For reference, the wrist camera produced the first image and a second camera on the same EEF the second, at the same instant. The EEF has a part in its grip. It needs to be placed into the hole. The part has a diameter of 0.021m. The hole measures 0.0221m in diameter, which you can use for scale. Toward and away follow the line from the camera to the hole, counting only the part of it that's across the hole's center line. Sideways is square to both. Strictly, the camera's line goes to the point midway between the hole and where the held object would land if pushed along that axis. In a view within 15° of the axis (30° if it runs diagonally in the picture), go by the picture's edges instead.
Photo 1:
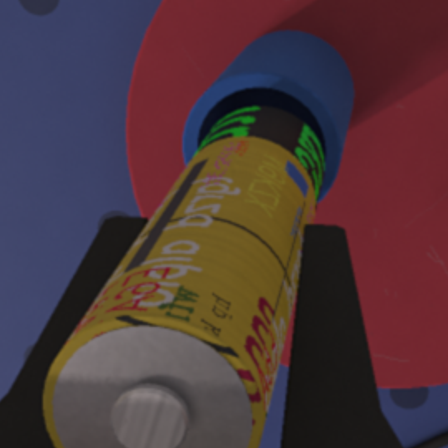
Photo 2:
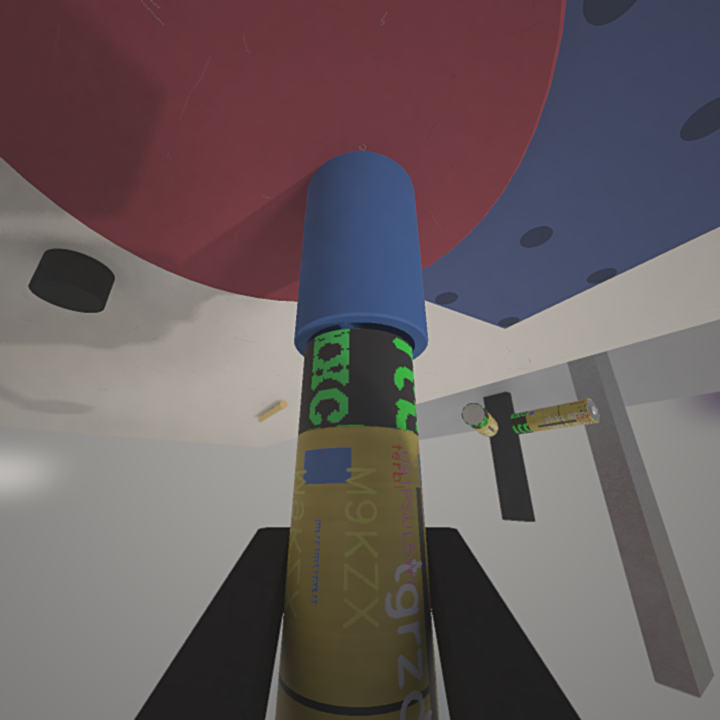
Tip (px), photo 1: [262, 165]
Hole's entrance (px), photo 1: [261, 149]
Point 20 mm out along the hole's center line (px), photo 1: [240, 190]
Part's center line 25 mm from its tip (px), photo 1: [236, 224]
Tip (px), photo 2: [358, 353]
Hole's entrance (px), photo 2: [361, 348]
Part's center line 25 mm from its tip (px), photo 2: [357, 489]
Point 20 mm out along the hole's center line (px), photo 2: [361, 448]
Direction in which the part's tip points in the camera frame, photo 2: [0.00, -0.91, 0.41]
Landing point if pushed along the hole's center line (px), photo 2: [358, 344]
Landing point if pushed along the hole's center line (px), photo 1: [264, 161]
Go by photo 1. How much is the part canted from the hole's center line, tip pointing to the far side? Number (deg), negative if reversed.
-1
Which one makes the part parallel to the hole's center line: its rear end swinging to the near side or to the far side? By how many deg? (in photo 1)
1° to the near side
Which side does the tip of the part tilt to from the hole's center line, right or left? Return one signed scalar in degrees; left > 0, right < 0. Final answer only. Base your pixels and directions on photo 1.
1
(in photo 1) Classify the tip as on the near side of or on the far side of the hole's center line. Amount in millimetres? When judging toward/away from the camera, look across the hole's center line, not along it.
1.6 mm to the far side
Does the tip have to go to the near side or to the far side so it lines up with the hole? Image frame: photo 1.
Near side
